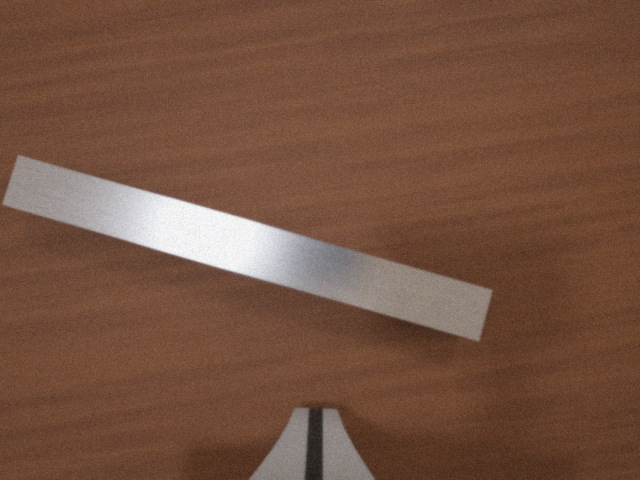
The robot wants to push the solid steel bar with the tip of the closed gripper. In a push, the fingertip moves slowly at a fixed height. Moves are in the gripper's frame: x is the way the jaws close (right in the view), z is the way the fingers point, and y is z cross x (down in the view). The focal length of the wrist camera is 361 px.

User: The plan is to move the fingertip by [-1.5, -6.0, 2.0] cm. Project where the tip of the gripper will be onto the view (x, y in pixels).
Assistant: [276, 221]

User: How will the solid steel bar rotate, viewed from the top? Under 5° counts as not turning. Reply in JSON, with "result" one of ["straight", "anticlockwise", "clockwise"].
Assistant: {"result": "anticlockwise"}
